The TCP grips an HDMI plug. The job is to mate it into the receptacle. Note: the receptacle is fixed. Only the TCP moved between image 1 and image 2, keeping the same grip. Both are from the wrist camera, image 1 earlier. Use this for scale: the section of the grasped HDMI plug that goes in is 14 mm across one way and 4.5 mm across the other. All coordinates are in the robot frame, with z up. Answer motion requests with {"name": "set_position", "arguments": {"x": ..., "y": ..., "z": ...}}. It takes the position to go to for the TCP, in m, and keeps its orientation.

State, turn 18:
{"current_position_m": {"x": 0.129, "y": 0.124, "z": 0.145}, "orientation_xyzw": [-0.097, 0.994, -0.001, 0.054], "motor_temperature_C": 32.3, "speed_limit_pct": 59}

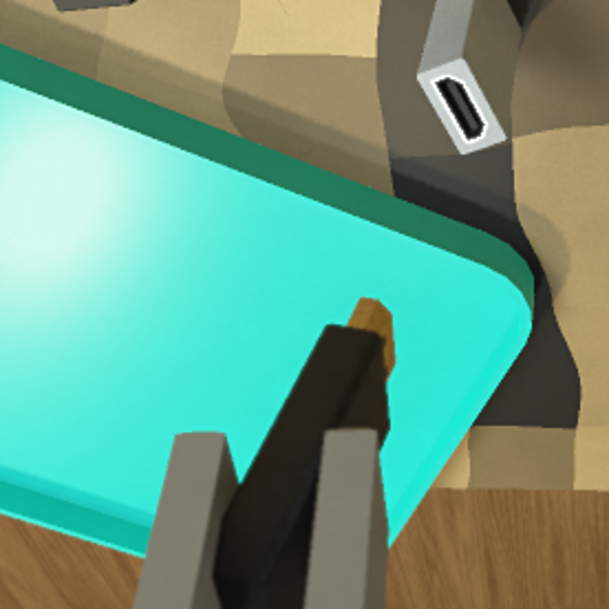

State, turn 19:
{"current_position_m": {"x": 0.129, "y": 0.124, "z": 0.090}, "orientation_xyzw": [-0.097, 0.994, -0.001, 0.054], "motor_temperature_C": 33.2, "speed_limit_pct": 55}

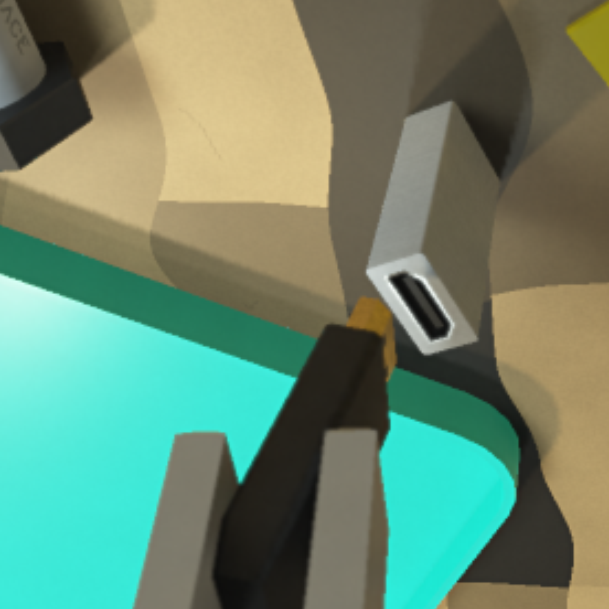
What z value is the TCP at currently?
0.090 m
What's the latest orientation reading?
[-0.097, 0.994, -0.001, 0.054]
